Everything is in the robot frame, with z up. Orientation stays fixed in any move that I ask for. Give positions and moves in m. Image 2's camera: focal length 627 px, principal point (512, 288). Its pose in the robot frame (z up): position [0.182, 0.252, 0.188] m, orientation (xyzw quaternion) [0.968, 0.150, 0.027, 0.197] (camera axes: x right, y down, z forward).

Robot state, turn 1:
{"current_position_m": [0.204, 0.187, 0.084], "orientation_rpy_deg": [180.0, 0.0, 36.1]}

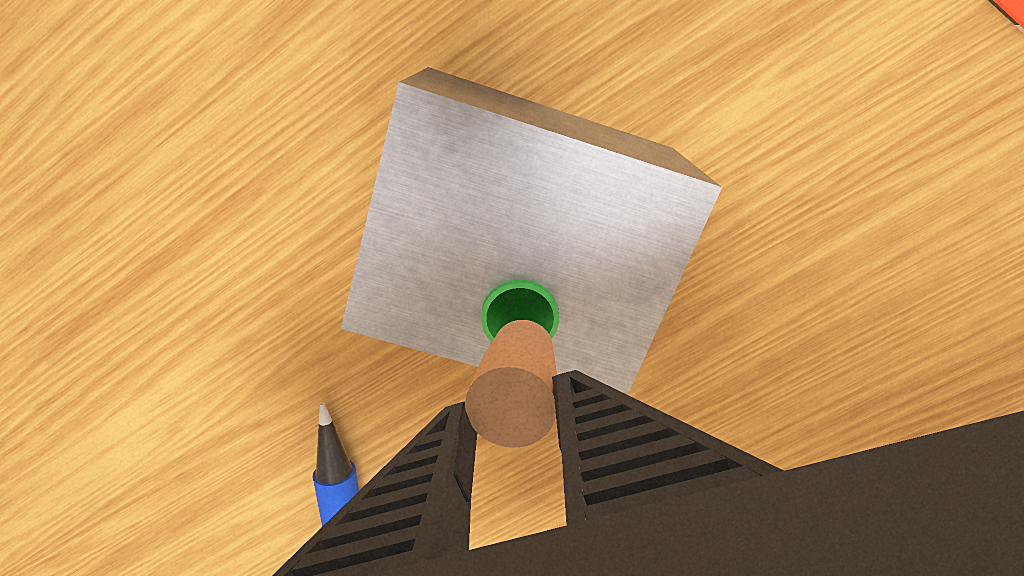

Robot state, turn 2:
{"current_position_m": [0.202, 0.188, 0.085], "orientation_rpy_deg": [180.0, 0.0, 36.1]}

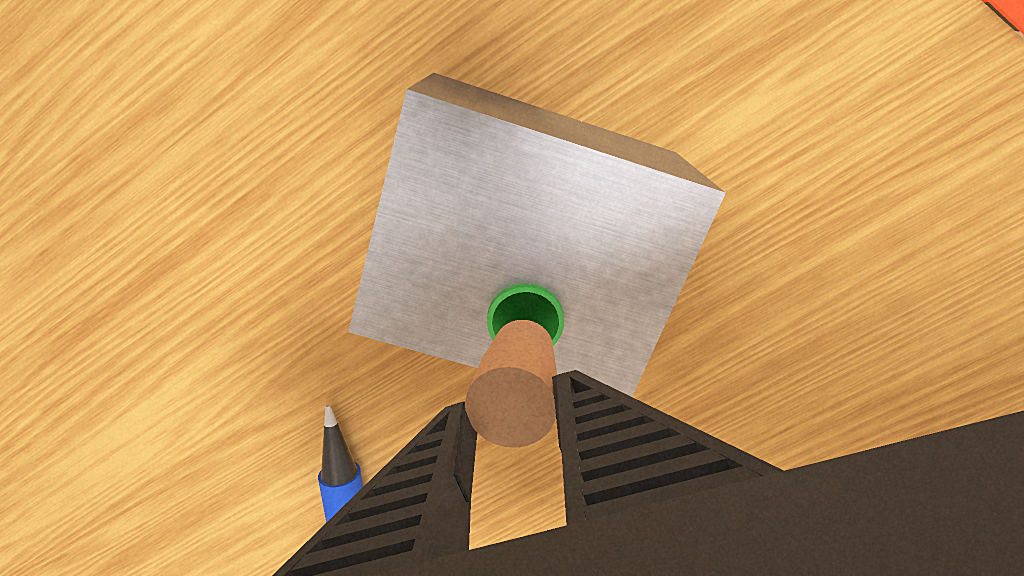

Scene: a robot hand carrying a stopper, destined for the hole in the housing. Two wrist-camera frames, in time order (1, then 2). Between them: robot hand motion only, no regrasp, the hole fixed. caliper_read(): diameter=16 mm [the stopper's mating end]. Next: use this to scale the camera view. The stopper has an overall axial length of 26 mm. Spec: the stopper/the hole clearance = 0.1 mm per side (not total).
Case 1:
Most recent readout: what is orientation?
[180.0, 0.0, 36.1]

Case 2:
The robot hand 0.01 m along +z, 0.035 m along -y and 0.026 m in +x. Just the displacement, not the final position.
[0.026, -0.035, 0.010]
